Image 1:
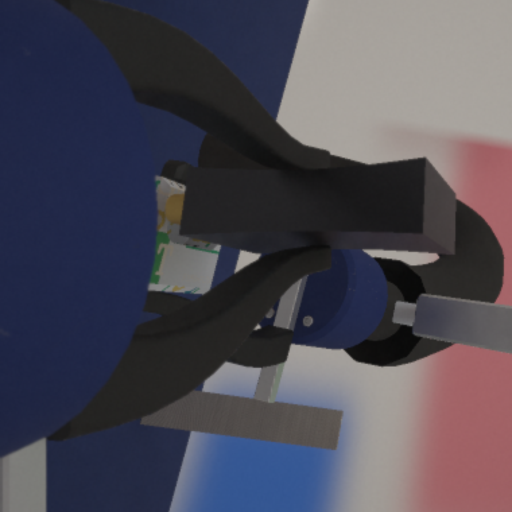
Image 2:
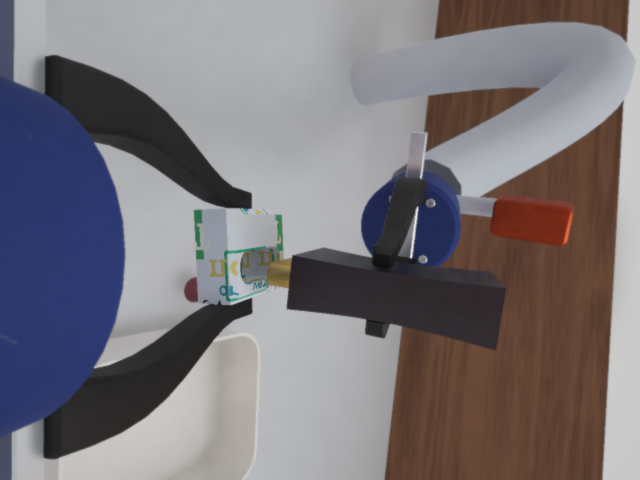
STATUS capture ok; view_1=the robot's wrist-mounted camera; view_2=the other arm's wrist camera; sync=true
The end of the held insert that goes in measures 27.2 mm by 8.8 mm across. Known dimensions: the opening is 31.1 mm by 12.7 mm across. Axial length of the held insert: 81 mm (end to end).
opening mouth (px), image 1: [197, 228]
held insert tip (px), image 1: [193, 215]
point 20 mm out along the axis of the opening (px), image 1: [251, 237]
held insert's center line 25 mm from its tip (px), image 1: [264, 213]
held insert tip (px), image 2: [279, 270]
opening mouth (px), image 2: [262, 264]
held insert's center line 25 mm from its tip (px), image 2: [339, 280]
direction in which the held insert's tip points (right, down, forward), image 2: [-0.95, -0.14, 0.29]
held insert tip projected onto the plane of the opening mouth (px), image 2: [273, 270]
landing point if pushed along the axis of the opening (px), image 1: [184, 213]

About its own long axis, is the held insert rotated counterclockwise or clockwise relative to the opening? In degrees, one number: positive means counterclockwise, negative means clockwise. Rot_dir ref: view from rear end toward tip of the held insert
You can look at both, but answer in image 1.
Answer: -1

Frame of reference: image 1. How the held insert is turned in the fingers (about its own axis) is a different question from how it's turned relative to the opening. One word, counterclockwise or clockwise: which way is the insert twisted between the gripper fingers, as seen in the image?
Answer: clockwise

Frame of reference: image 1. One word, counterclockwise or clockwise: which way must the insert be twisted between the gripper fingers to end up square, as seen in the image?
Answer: counterclockwise

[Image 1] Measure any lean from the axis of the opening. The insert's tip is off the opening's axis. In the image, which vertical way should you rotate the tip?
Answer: Up

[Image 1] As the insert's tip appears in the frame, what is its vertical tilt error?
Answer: Tip tilted down

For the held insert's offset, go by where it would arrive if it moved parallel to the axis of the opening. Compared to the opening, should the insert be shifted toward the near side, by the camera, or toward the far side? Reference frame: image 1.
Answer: Toward the far side, 9 mm.

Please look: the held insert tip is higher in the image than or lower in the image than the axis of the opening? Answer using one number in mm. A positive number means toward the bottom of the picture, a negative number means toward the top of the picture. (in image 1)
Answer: -4

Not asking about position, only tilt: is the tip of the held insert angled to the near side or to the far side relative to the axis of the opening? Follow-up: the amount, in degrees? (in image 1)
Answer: far side, 4°

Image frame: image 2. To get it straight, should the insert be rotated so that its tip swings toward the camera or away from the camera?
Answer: Away from the camera

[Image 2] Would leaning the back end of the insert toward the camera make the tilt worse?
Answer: No

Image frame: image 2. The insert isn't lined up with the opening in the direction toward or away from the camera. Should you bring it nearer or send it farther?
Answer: Nearer

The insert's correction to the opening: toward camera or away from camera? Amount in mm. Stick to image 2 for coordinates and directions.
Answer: Toward camera, 9 mm.
